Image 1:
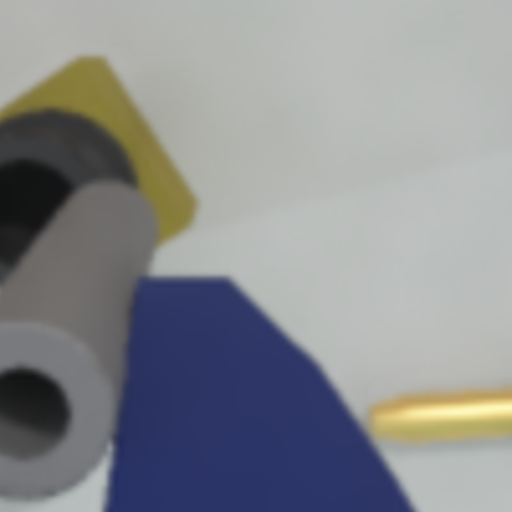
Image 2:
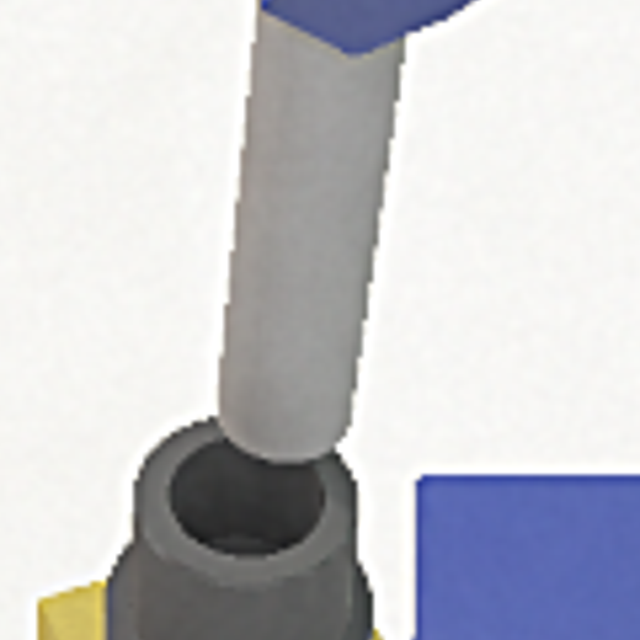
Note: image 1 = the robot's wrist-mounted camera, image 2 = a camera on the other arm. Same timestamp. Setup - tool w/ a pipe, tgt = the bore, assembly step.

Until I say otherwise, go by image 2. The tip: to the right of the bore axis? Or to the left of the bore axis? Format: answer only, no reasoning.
right

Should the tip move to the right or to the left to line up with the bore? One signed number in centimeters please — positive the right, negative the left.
-0.2

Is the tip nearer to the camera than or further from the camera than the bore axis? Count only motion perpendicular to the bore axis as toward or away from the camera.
further

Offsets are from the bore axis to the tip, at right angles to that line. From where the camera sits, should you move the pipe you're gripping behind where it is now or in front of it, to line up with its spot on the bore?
In front

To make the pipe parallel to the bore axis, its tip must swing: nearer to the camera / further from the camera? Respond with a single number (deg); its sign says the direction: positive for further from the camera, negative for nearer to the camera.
+1
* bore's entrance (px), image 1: (26, 215)
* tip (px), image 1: (108, 230)
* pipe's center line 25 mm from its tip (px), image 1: (89, 270)
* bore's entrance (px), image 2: (247, 496)
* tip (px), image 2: (283, 410)
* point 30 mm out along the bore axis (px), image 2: (265, 224)
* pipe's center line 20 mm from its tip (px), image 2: (306, 229)
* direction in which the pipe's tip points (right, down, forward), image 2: [-0.11, 0.61, 0.78]
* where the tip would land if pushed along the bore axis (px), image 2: (283, 413)
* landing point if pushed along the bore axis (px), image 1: (108, 229)

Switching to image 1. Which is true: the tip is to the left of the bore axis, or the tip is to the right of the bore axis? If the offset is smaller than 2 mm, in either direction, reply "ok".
right

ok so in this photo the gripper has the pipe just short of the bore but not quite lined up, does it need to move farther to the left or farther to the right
farther to the left
